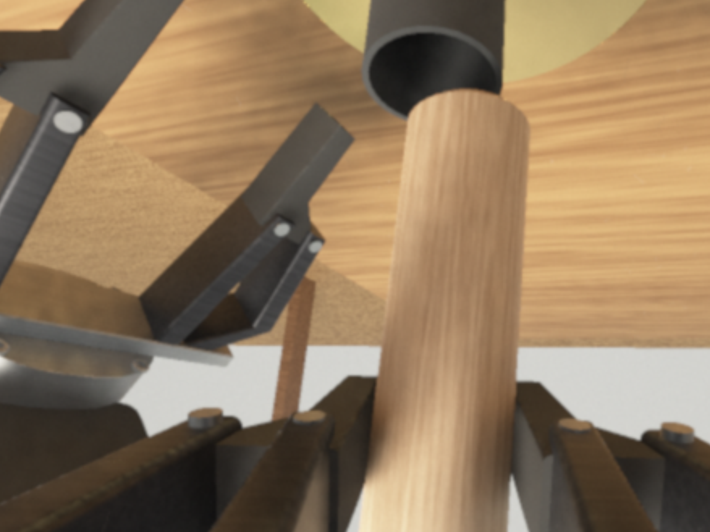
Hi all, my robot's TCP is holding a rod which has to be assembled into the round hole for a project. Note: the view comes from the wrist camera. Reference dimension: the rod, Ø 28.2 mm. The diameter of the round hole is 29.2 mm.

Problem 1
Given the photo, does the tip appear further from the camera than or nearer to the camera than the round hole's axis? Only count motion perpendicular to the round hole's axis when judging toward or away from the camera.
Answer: further
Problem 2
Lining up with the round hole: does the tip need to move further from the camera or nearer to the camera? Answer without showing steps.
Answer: nearer
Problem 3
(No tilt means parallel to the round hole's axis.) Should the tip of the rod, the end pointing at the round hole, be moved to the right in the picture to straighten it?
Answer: No
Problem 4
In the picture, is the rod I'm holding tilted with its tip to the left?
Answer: No
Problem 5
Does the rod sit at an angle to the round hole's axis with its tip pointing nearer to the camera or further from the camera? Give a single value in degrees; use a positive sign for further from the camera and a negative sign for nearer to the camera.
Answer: -3
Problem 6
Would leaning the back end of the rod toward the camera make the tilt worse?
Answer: No
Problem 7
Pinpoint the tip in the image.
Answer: (469, 123)
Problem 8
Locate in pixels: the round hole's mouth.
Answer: (432, 83)
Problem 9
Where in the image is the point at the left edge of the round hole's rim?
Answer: (368, 78)
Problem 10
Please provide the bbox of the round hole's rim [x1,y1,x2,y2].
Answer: [368, 32, 495, 122]
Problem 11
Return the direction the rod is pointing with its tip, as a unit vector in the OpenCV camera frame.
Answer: [0.09, -0.97, 0.21]
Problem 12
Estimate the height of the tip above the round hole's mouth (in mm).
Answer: 7.3 mm
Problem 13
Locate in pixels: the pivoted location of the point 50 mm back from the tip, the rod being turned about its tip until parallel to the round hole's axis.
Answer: (457, 335)
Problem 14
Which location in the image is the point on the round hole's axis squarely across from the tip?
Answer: (430, 111)
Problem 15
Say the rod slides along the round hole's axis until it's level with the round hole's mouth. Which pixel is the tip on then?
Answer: (471, 96)
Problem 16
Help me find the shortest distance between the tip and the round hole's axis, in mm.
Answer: 9.7 mm
